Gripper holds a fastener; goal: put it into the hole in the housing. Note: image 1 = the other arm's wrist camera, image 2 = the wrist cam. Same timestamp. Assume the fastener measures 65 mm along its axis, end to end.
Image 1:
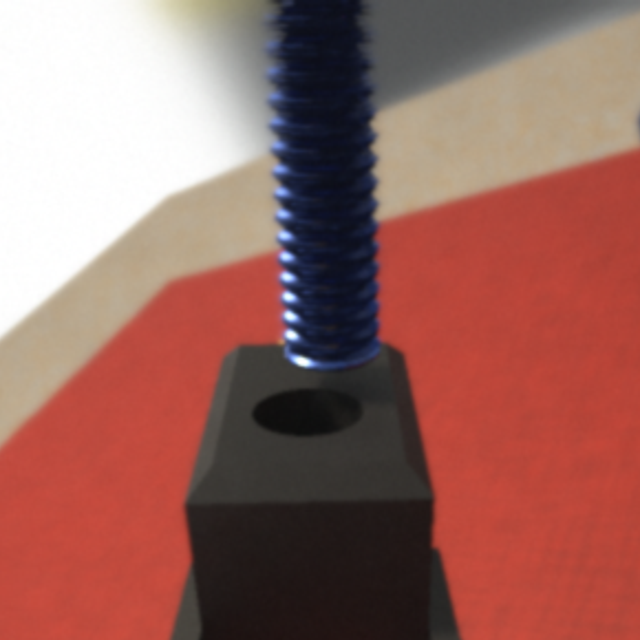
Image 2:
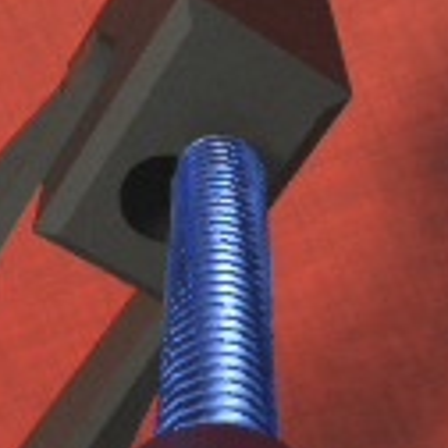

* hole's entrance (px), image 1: (307, 411)
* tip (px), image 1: (332, 354)
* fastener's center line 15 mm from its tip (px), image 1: (326, 198)
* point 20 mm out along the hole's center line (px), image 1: (298, 191)
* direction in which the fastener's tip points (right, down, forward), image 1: [0.02, 0.83, 0.56]
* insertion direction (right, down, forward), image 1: [0.01, 0.83, 0.55]
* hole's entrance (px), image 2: (167, 199)
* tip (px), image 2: (219, 175)
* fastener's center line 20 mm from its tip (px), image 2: (218, 263)
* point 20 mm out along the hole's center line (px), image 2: (163, 288)
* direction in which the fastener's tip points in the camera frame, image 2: [-0.01, -0.59, 0.81]
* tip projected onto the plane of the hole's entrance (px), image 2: (219, 163)
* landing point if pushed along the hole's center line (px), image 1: (333, 382)

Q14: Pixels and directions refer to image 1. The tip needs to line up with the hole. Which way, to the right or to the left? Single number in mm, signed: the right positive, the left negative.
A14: -2.6

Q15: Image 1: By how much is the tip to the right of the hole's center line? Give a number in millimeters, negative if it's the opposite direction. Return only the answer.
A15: 2.6

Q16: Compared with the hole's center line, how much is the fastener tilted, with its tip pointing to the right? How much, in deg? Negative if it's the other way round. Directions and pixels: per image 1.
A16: 1

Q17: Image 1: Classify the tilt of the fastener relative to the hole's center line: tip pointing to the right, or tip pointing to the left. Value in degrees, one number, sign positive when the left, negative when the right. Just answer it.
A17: -1

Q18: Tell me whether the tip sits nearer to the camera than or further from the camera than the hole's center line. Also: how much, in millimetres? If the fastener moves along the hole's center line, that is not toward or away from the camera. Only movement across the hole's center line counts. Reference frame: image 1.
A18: 6.8 mm further
